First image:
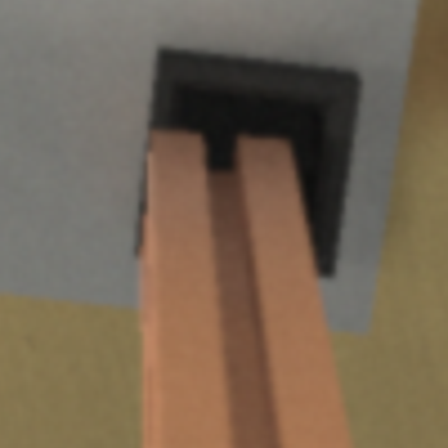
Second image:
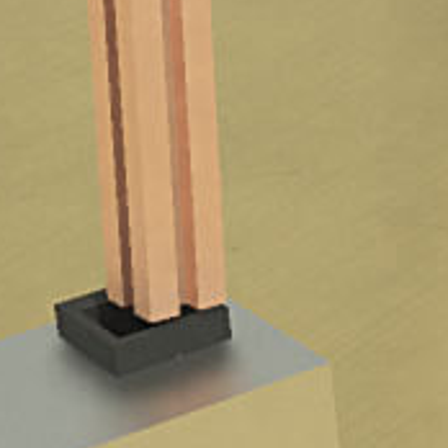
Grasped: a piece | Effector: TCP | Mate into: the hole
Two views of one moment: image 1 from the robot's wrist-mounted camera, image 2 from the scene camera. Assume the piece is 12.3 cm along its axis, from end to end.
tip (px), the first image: x=214, y=200
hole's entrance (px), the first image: x=247, y=170
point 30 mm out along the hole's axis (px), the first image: x=254, y=243
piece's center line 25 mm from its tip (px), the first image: x=222, y=285
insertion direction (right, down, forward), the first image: [-0.05, -0.34, 0.94]
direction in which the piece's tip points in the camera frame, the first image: [-0.08, -0.42, 0.90]
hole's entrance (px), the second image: x=140, y=306
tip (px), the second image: x=167, y=300
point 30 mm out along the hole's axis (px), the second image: x=119, y=148
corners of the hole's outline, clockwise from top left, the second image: x=78, y=305, x=159, y=278, x=203, y=306, x=121, y=334
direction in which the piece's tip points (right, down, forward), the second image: [0.00, 0.94, 0.33]
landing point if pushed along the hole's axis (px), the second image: x=167, y=305
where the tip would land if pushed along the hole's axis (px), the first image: x=213, y=198

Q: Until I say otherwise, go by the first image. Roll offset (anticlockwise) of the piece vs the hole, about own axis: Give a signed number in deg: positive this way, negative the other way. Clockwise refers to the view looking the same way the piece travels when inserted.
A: +2

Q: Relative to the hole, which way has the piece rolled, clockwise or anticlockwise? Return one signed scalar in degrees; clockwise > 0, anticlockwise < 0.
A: -2

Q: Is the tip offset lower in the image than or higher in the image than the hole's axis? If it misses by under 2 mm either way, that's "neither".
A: lower

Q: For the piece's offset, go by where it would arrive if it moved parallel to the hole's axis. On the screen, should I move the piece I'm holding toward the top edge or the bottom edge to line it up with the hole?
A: top

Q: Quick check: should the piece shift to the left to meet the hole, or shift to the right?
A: It should shift to the right.

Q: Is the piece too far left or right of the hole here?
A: left

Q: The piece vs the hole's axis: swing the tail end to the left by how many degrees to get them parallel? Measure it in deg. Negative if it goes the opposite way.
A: +1

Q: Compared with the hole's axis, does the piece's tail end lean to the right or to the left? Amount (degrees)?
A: 1° right

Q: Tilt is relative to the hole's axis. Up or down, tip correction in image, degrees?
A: Down 5°

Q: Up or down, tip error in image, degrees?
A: Up 5°

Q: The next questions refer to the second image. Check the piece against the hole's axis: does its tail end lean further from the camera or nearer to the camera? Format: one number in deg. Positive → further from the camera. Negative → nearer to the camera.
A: +4
